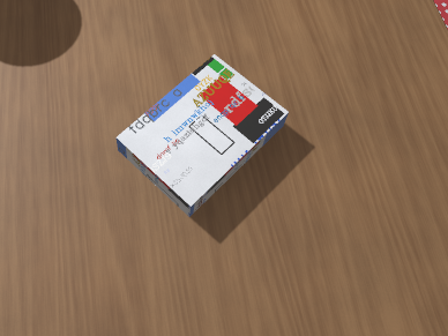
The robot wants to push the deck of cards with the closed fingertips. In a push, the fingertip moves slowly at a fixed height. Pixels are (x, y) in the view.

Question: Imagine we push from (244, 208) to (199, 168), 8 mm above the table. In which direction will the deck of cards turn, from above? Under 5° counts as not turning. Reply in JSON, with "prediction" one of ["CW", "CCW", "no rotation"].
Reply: {"prediction": "CW"}
